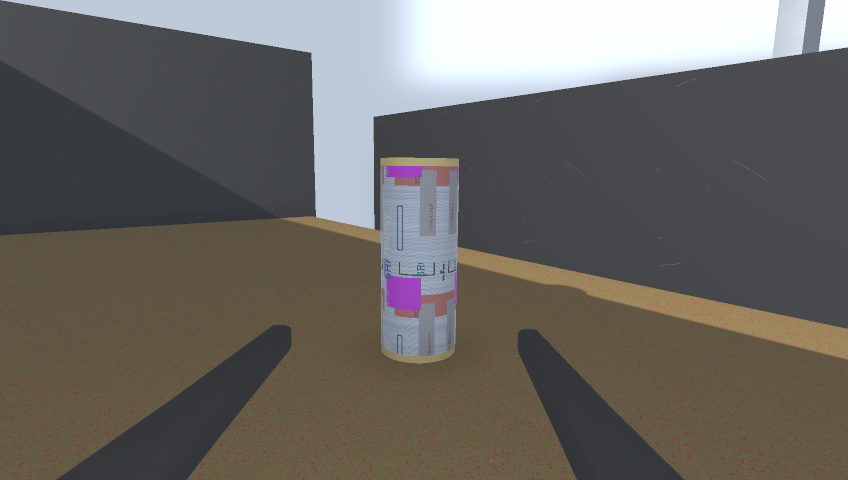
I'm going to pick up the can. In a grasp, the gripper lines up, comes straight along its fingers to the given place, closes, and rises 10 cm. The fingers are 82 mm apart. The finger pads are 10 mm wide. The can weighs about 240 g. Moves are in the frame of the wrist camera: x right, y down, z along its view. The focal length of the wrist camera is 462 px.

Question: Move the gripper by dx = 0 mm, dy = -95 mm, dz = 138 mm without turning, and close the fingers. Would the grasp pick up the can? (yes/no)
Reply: no
